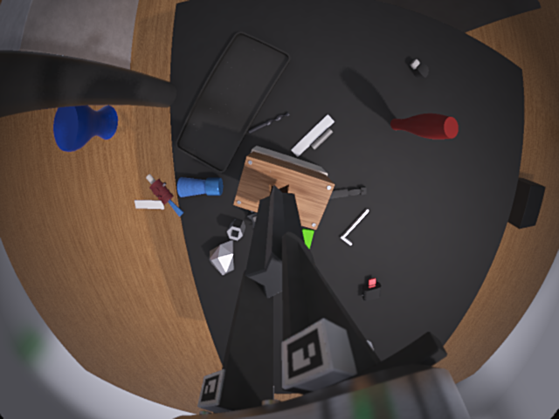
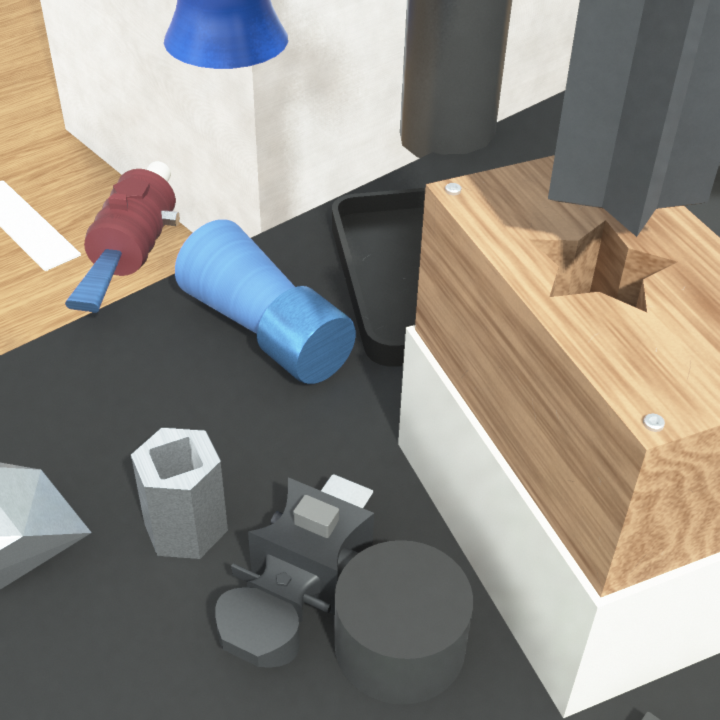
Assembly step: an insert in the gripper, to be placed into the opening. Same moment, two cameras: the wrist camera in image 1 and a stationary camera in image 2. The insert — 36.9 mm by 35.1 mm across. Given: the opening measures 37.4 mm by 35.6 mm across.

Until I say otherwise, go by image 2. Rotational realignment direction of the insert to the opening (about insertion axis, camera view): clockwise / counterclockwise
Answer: counterclockwise

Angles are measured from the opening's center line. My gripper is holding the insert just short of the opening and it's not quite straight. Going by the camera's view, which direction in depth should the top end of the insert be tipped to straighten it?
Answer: Away from the camera

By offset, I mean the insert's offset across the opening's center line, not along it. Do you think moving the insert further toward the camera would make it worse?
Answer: No

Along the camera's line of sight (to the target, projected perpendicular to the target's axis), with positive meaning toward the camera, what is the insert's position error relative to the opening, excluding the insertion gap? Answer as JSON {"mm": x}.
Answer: {"mm": -3}

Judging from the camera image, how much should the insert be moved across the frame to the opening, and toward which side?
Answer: 1 mm toward the left

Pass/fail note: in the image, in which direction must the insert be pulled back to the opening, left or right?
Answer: Left

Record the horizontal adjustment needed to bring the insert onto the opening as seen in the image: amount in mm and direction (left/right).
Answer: 1 mm left
